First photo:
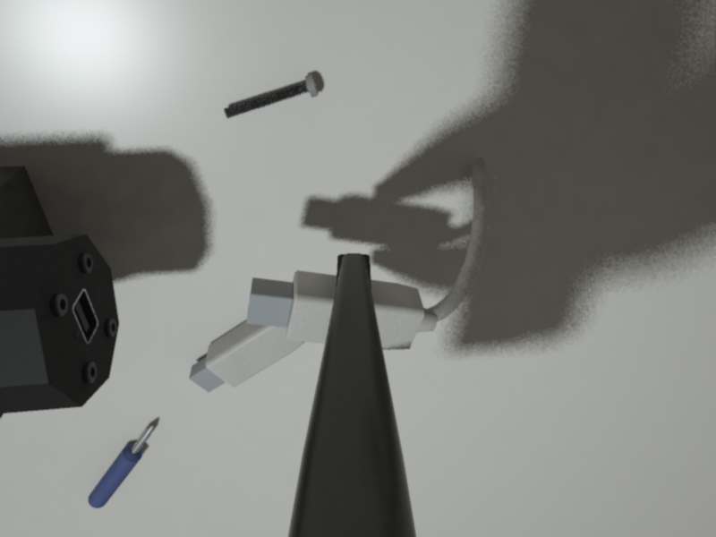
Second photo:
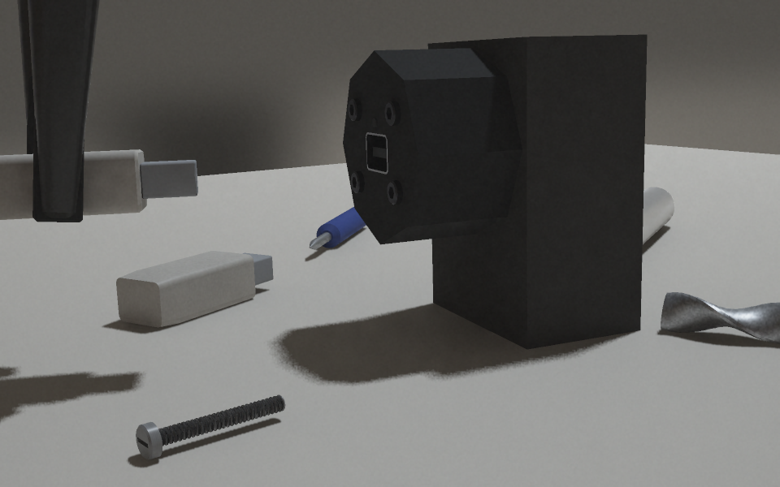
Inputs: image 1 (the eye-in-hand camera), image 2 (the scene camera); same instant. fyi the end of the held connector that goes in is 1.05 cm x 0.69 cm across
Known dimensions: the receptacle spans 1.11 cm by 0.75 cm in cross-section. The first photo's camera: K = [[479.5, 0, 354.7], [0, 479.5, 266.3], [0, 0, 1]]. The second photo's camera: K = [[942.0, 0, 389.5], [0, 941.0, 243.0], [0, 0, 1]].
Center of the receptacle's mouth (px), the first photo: (85, 316)
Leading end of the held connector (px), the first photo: (249, 300)
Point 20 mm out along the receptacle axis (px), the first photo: (169, 310)
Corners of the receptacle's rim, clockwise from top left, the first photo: (84, 289), (97, 323), (87, 343), (72, 308)
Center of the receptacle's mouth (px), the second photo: (376, 152)
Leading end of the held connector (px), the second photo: (196, 177)
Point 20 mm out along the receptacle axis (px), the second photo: (288, 159)
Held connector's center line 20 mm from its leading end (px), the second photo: (94, 182)
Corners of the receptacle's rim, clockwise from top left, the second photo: (366, 134), (386, 137), (387, 172), (367, 167)
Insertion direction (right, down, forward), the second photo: [0.92, -0.10, 0.39]
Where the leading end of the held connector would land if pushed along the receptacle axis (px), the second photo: (376, 164)
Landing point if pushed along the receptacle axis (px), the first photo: (89, 311)
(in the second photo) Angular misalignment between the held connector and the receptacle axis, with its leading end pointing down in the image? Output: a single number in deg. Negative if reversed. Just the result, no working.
1.5
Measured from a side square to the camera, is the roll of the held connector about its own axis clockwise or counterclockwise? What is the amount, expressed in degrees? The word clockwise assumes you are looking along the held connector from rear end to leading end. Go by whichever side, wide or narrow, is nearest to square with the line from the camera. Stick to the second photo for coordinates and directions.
2.7° clockwise
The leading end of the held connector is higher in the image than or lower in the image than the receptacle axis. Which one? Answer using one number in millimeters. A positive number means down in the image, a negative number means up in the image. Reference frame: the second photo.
2
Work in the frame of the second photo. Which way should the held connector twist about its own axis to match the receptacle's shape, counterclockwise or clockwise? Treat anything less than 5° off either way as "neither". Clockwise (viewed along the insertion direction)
neither
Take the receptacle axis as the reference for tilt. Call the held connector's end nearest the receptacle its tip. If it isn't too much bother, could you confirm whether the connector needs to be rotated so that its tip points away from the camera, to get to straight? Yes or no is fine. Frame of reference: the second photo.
Yes
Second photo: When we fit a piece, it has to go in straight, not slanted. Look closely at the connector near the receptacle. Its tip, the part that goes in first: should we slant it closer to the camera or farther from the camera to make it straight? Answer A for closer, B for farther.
B
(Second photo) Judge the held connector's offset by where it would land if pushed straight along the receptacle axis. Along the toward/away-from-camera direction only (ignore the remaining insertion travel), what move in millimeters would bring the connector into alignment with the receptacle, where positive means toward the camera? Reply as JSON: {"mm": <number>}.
{"mm": 1}
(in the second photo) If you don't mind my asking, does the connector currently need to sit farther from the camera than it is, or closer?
closer
